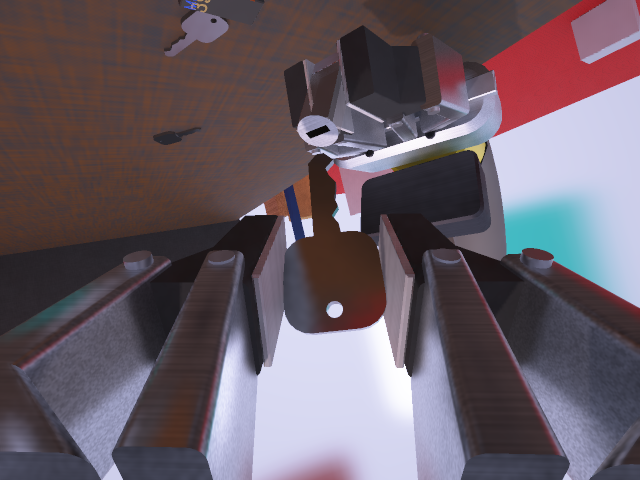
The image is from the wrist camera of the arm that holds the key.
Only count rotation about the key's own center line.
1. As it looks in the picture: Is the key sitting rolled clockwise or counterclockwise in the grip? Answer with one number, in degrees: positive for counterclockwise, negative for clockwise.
8.0
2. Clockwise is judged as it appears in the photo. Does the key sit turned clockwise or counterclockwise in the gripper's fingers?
Counterclockwise
